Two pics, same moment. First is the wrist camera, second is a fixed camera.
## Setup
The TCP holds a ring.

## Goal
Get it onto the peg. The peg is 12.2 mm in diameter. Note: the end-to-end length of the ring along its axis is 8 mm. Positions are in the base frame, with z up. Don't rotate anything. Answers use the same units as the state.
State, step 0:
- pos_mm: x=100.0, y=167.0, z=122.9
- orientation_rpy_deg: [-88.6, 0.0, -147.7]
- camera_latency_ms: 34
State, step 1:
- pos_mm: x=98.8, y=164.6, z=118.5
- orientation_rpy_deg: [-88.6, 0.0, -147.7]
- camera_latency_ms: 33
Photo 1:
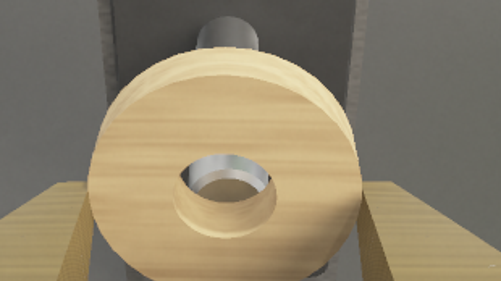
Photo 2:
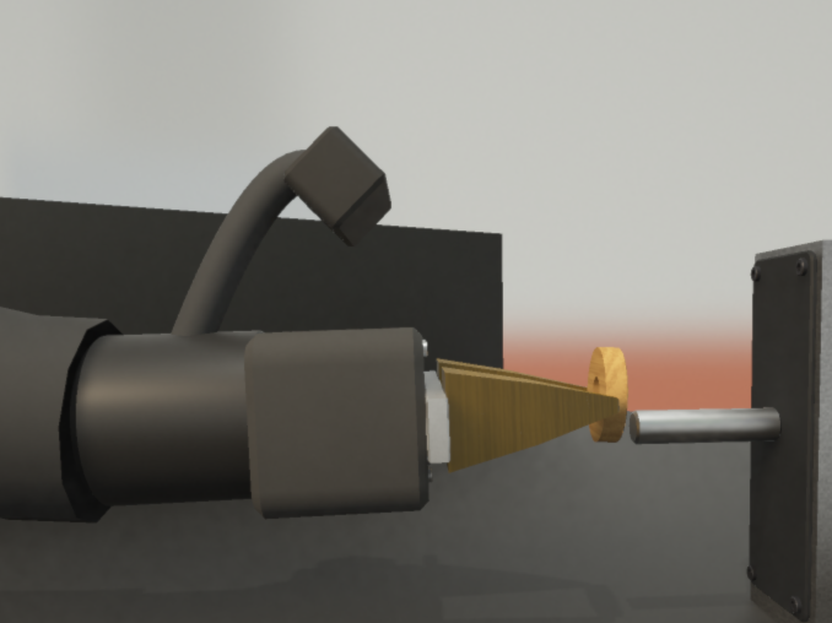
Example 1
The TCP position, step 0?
x=100.0, y=167.0, z=122.9
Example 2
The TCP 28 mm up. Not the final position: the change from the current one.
x=0.0, y=0.0, z=28.0
